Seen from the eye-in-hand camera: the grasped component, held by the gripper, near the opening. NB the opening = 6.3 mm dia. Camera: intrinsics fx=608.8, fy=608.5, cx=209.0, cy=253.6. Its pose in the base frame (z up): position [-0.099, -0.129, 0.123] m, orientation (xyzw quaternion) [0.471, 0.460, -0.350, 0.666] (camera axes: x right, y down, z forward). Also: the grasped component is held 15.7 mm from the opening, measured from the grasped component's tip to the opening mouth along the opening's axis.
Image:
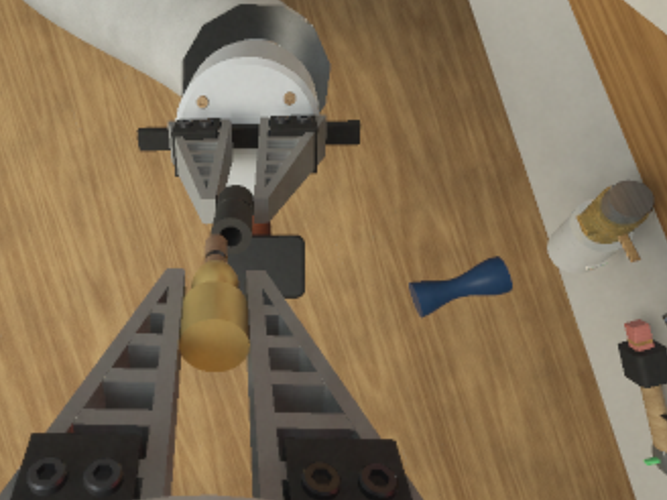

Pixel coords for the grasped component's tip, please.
[216, 243]

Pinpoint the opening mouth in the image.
[230, 236]

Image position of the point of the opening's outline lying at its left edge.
[219, 234]

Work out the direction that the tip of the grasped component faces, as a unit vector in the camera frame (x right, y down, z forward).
[0.02, -0.54, 0.84]

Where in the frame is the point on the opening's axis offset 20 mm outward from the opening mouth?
[224, 274]

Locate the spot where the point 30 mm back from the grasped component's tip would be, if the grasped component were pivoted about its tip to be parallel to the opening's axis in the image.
[202, 312]

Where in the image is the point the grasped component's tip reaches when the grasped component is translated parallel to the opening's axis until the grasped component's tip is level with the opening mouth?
[221, 215]

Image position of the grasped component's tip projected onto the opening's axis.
[226, 265]

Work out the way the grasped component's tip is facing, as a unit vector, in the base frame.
[-0.24, -0.97, -0.07]

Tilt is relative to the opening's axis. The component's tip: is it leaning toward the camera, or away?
toward

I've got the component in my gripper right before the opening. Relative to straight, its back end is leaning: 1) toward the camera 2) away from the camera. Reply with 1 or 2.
2

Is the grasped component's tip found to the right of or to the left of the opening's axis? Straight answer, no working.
left

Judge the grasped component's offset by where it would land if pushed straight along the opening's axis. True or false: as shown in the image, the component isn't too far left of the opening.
False

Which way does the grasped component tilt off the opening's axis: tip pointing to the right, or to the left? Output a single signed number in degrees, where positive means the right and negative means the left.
-5

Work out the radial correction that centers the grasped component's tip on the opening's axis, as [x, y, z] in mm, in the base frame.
[6.6, -1.0, -0.4]

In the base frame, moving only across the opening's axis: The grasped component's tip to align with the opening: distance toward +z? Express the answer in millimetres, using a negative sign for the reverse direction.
0

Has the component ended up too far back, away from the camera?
No
